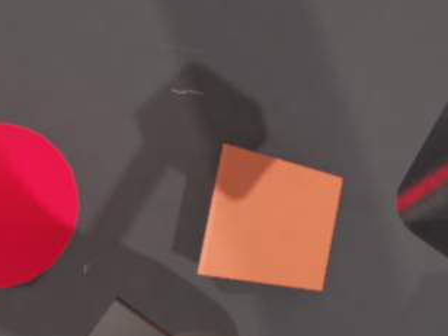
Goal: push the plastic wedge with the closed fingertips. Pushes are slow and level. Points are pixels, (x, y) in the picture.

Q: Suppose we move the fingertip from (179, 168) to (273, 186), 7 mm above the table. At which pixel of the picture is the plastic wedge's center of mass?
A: (257, 218)

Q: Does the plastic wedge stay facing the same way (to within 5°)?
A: No.
